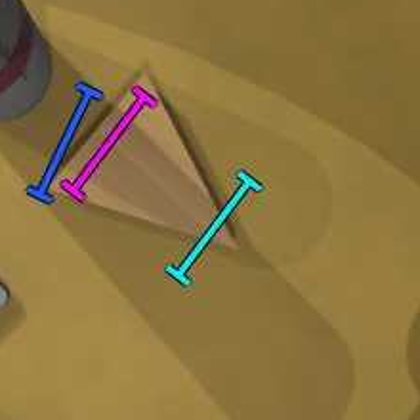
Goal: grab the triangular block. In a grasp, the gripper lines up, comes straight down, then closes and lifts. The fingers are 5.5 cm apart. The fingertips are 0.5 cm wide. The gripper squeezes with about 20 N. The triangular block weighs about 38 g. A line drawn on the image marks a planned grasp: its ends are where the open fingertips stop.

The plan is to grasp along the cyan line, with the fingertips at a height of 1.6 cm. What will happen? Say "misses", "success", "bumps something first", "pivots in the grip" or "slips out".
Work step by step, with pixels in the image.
Open fingertips: [178, 275] and [249, 181]
Way in: clear.
The fingers overlap it by 0.5 cm from their tips.
Width at the pads: 1.3 cm
Once gripped, the pads press on it about 25° from head-on.
Weight: about 38 g
Center of mass: [143, 171], 4.2 cm horizontally from the middle of where it's gripped
The pads can hold that.
Answer: success
